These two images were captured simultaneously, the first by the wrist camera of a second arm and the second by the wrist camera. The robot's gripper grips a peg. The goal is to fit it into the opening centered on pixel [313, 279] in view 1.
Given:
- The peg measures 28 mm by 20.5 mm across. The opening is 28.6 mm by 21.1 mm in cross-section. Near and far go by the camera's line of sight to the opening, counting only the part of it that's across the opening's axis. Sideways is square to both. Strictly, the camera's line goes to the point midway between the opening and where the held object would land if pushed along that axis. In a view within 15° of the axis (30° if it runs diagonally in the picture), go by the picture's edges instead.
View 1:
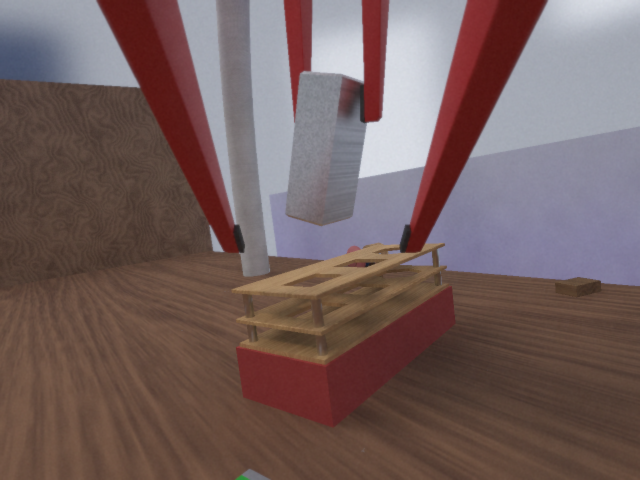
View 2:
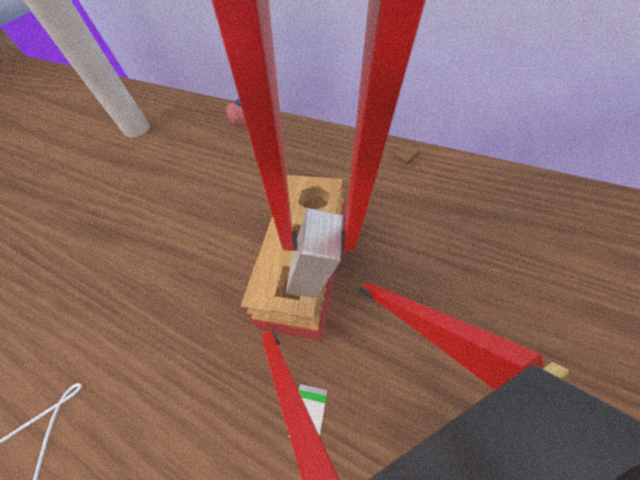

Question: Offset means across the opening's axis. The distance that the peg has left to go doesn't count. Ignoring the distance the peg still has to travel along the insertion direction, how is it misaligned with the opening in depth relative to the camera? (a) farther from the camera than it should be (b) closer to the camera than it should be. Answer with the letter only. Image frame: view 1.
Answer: b
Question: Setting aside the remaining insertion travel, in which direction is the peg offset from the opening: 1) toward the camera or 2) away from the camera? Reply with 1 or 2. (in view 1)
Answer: 1
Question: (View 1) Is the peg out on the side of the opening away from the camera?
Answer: No
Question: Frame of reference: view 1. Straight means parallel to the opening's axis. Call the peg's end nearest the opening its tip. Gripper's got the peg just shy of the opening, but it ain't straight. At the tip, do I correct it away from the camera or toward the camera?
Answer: Toward
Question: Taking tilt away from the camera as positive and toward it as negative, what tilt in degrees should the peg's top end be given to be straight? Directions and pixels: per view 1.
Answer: +12°
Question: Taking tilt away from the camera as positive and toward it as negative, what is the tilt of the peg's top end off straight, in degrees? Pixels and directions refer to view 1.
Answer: -12°
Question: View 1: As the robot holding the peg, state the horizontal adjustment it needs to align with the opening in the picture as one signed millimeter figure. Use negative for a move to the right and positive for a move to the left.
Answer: +7.2 mm
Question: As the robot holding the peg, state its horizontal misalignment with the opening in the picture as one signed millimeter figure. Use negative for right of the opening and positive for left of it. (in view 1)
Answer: -7.2 mm
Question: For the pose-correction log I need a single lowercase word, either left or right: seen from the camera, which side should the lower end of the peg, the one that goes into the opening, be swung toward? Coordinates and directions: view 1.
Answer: right
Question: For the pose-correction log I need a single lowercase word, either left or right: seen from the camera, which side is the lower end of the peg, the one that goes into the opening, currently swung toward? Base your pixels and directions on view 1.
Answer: left
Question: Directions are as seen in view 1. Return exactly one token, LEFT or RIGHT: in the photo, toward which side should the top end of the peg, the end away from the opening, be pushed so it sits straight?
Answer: LEFT
